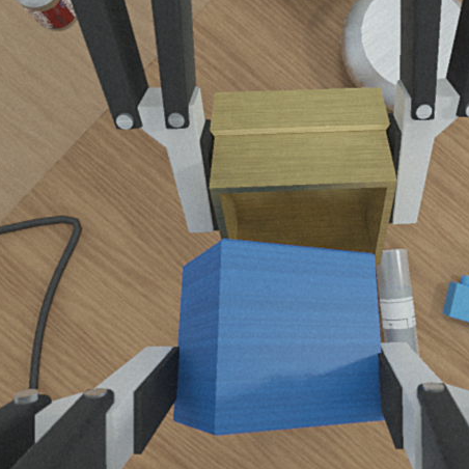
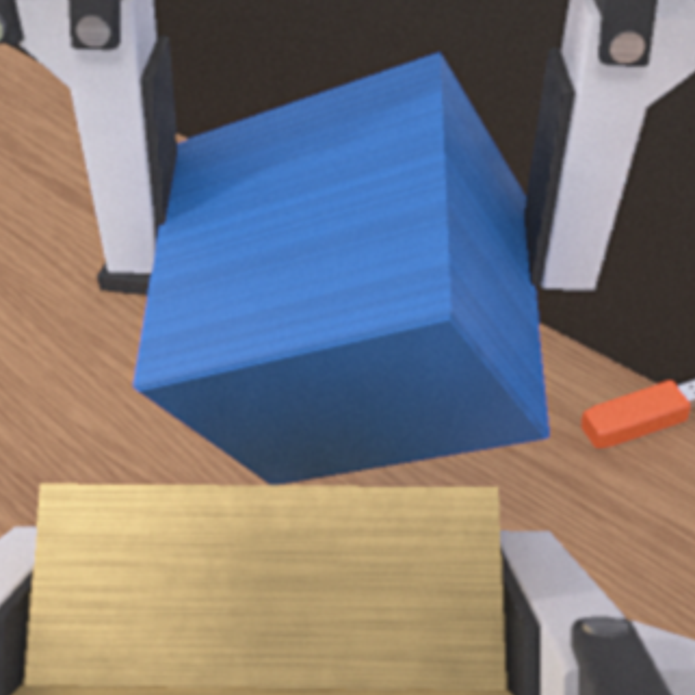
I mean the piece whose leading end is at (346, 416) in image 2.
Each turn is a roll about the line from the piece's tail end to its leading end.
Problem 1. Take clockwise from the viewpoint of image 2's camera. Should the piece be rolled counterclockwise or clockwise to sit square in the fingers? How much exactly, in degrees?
28° clockwise
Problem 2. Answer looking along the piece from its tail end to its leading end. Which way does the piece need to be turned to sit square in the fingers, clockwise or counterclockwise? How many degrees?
28° counterclockwise
